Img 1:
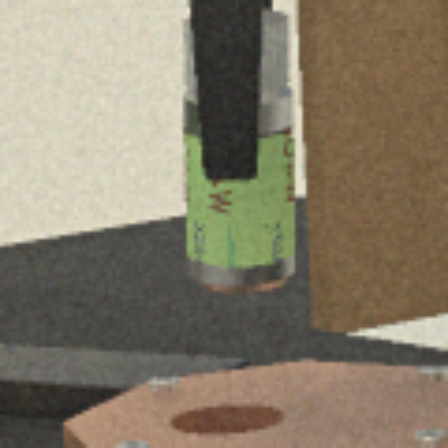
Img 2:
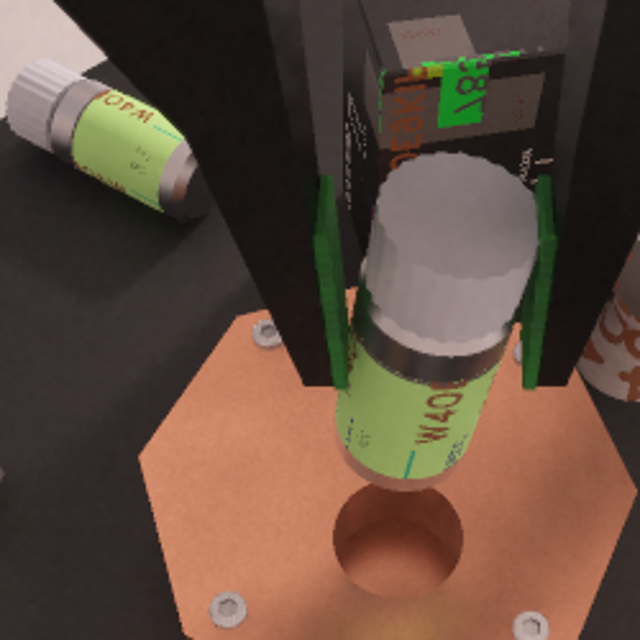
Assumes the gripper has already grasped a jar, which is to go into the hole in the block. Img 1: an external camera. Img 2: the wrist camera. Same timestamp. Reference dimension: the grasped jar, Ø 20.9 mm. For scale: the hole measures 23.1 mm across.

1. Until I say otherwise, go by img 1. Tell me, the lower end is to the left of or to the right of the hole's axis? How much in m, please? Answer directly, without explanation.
right, 0.005 m
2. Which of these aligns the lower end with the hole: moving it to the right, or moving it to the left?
left
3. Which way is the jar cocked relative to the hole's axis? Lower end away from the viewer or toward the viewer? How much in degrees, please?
away, 5.8 degrees
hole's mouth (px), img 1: [226, 419]
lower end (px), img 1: [242, 279]
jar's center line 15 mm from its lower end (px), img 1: [240, 205]
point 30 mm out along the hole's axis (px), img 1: [217, 270]
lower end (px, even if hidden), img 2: [399, 438]
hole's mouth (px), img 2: [398, 536]
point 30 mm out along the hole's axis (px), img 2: [406, 457]
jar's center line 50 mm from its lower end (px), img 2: [459, 219]
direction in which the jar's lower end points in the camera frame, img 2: [-0.17, 0.53, 0.83]
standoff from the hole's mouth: 0.028 m
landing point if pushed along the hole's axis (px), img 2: [392, 512]
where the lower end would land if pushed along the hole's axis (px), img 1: [250, 416]
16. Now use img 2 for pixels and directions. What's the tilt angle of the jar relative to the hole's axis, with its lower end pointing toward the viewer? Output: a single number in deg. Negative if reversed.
2.7
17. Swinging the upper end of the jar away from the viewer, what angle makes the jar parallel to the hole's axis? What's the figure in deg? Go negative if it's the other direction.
-2.7
